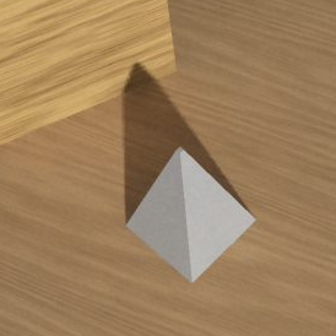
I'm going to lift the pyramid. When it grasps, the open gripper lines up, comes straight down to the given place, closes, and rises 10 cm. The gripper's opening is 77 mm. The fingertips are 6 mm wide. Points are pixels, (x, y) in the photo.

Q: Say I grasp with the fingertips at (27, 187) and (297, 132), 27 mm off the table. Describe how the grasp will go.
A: It slips out as the fingers close.
